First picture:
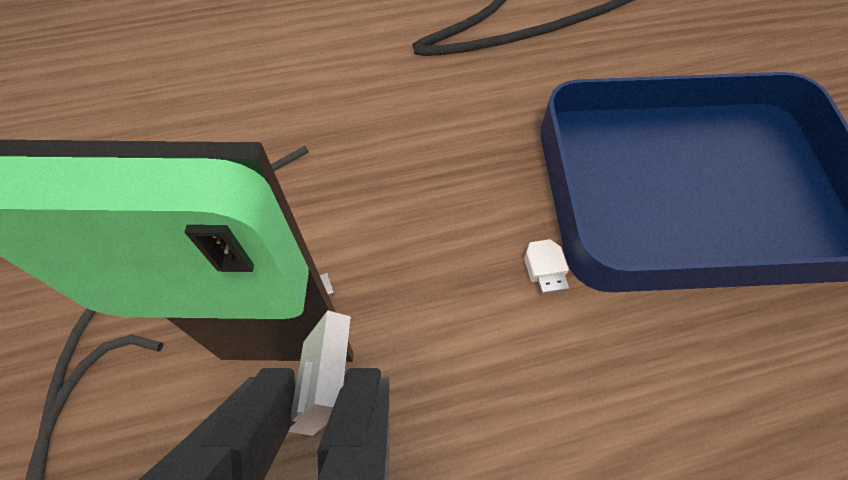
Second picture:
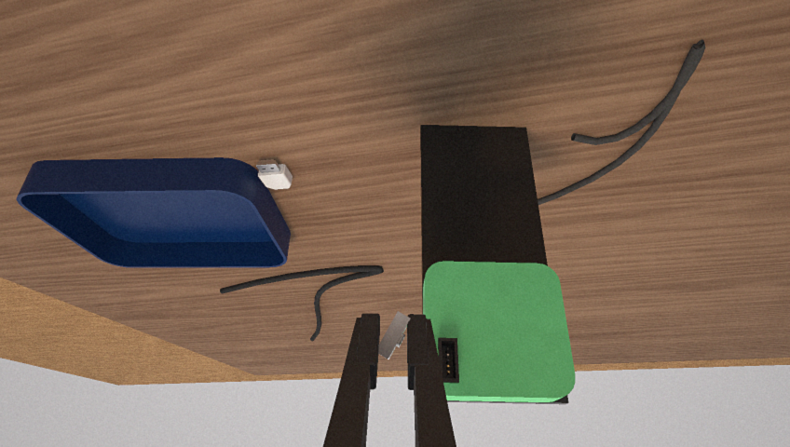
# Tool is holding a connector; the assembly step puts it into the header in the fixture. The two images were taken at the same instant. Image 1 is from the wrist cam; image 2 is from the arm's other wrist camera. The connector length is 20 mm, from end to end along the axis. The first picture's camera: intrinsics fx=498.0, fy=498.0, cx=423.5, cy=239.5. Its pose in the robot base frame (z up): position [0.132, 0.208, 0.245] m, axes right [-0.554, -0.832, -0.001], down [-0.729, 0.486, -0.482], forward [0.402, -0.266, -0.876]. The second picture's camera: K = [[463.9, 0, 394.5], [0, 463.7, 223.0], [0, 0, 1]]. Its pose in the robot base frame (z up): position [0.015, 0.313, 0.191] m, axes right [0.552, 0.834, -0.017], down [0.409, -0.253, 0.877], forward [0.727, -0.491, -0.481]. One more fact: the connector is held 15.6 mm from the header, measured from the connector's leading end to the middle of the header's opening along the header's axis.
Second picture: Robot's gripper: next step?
Tilt the connector's back end 10 degrees toward the top of the picture, pivoting on its leading end. Twist it 29 degrees counterclockwise, as seen from its back end. Move the connector 24.5 mm right and 4.7 mm toward the bottom of the picture. Then guide it straight in.
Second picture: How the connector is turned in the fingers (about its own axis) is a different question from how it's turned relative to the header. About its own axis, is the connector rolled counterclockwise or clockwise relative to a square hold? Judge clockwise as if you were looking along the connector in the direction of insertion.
Clockwise
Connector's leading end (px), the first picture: (326, 328)
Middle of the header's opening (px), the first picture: (221, 253)
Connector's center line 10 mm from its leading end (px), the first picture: (320, 372)
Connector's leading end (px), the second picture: (393, 339)
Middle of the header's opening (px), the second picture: (448, 359)
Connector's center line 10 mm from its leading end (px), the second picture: (393, 337)
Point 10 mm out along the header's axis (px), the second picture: (451, 354)
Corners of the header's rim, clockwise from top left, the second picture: (441, 340), (454, 341), (456, 378), (442, 378)
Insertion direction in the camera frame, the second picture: [-0.02, 0.48, 0.88]
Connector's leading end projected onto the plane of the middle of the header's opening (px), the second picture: (392, 348)
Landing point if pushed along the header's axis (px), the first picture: (333, 263)
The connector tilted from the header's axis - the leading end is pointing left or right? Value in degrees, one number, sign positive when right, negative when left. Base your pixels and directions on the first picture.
2
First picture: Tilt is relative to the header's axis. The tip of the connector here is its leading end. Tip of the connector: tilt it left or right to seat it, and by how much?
Left by 2°
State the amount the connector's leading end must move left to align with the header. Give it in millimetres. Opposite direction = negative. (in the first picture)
24.6
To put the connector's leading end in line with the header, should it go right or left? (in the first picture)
Left
